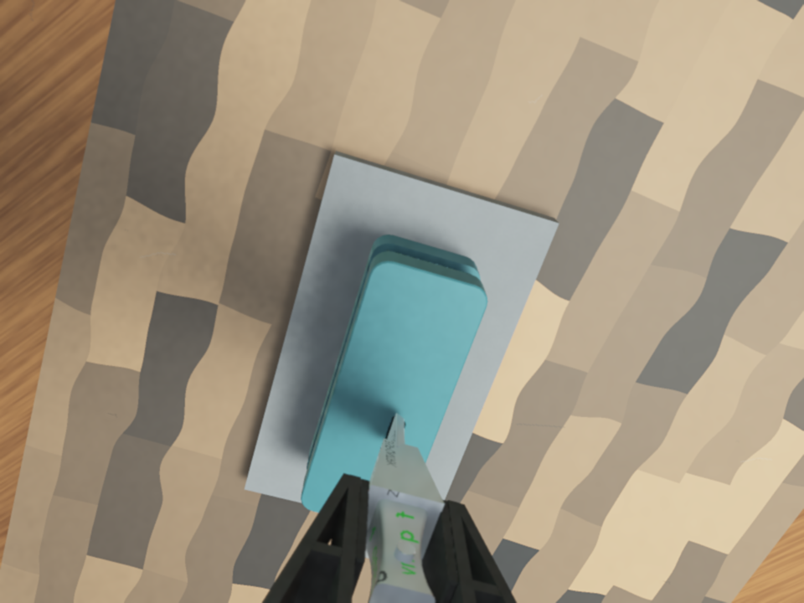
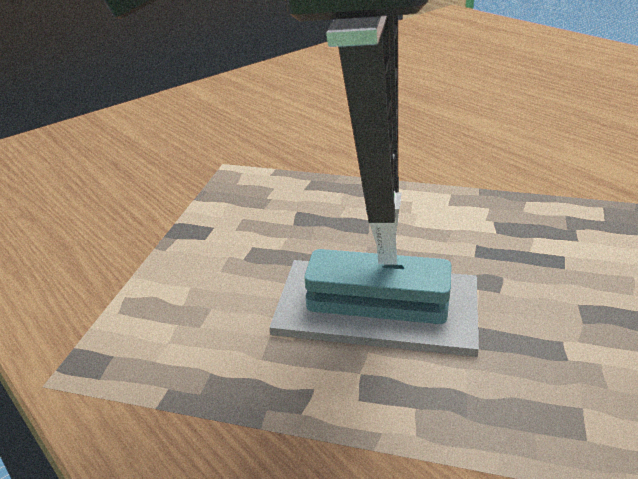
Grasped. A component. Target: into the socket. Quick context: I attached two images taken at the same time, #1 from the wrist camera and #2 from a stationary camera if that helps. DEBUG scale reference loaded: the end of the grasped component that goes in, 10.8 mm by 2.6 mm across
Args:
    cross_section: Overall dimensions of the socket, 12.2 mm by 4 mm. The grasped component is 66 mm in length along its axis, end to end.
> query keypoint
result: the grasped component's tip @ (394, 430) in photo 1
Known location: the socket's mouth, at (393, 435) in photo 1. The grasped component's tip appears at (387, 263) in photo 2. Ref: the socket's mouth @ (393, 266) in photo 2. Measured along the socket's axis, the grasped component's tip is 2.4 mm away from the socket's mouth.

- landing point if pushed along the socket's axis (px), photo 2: (387, 266)
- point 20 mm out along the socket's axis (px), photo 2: (394, 237)
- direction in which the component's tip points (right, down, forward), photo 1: [-0.01, -0.31, 0.95]
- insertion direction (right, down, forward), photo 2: [0.03, 0.83, 0.56]
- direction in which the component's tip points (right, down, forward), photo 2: [0.11, 0.82, 0.57]
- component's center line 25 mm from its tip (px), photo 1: (395, 484)
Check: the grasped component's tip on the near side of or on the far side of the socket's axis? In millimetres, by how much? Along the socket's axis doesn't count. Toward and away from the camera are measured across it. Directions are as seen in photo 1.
3.2 mm to the near side
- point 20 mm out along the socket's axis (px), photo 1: (393, 482)
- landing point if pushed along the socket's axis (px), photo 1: (394, 425)
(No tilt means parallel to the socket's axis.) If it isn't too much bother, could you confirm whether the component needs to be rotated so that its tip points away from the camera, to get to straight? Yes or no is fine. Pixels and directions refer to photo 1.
No
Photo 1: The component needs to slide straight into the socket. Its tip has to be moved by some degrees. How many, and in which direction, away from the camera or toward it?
5 degrees, toward the camera.
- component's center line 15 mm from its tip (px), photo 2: (386, 241)
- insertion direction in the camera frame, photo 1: [-0.01, -0.39, 0.92]
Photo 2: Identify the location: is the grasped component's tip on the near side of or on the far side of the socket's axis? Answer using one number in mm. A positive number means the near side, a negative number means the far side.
0.5
